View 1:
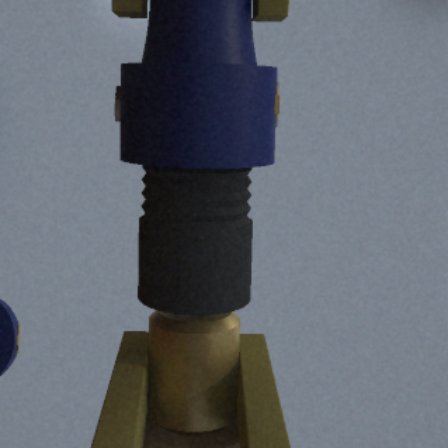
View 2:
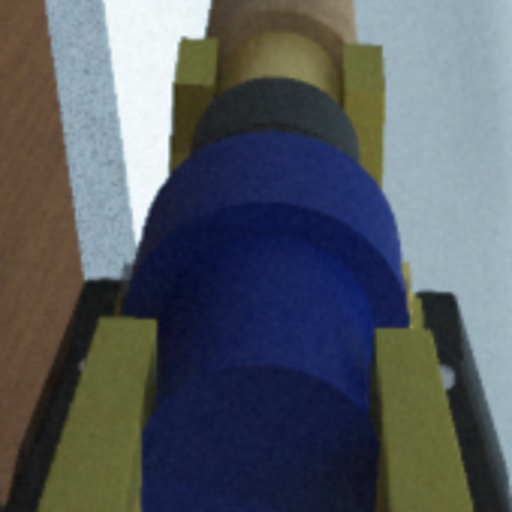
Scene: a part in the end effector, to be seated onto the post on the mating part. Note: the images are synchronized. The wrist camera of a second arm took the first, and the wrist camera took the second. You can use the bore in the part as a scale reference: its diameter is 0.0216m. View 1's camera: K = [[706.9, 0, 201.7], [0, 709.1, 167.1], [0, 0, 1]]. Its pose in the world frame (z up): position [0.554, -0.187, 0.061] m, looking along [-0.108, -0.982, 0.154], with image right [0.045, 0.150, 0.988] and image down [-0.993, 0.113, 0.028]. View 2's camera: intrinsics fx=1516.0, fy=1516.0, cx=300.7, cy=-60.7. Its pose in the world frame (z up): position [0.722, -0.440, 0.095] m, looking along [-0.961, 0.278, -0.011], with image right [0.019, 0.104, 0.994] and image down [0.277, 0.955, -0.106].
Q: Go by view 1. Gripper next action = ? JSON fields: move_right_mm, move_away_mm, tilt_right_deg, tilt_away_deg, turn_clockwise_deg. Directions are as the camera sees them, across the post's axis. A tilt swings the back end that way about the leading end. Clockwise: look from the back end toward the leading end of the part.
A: {"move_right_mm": 0.2, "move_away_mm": 0.0, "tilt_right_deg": 0, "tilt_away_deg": 0, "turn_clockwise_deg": 0}
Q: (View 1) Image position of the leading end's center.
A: (194, 298)
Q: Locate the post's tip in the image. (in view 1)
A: (194, 310)
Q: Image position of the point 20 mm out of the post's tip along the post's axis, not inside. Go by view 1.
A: (196, 224)
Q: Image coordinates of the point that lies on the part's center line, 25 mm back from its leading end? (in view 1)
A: (196, 190)
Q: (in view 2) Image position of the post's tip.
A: (276, 147)
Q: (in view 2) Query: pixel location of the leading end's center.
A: (274, 154)
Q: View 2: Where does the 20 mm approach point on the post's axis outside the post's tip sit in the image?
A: (274, 204)
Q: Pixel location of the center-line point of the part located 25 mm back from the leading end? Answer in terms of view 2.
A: (271, 228)
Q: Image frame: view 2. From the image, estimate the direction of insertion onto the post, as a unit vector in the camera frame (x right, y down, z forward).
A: [0.00, -0.28, 0.96]
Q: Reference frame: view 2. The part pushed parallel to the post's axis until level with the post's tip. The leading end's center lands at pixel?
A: (275, 147)
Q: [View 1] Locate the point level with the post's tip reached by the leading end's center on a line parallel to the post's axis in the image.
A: (193, 309)
